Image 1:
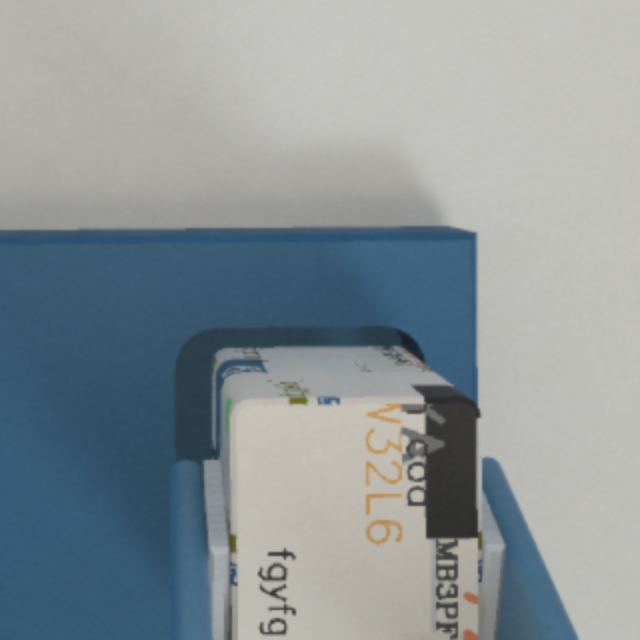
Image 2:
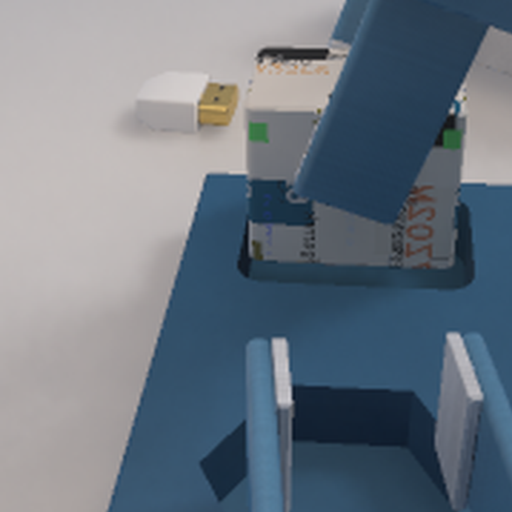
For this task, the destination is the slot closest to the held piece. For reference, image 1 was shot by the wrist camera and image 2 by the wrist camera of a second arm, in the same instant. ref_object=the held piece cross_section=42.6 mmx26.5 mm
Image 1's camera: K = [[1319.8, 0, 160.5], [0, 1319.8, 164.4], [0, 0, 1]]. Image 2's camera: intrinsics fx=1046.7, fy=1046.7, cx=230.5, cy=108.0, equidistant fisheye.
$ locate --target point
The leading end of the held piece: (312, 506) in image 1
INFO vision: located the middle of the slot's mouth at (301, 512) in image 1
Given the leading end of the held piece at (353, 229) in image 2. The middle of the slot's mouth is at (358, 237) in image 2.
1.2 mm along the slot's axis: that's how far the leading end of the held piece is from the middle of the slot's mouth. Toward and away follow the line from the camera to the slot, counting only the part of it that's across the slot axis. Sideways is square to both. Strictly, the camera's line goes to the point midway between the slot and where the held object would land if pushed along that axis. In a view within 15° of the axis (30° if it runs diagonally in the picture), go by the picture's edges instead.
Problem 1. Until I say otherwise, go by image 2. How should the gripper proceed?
It's lined up and straight, so push it straight in.

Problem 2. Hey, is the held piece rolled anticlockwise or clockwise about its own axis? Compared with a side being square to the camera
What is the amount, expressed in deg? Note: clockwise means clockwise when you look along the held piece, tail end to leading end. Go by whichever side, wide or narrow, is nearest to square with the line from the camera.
1 deg clockwise
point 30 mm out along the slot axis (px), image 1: (334, 586)
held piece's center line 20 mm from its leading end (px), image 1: (334, 551)
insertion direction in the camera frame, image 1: [-0.02, -0.01, 1.00]
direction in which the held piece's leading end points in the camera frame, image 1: [-0.02, -0.01, 1.00]
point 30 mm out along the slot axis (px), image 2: (362, 117)
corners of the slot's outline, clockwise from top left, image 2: (253, 189), (468, 197), (476, 290), (233, 280)
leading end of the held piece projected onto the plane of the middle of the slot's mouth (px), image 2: (353, 233)
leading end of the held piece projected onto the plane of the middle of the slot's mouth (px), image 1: (311, 503)
